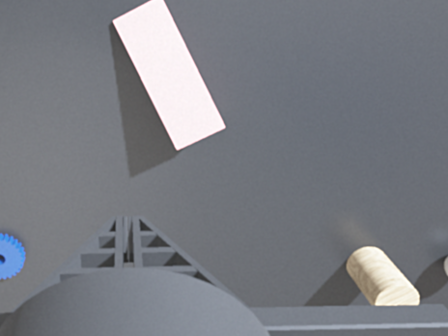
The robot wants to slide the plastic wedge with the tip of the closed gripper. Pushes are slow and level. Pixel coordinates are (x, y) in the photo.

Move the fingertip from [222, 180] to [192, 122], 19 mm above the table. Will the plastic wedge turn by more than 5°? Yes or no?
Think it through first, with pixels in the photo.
In the photo, it goes mostly up.
The center of mass is at [176, 87]. Projected to the push's height, it's at [177, 91].
The push's line passes through the center of mass.
Pushing up, through the center of mass, slides it with almost no turn.
Answer: No
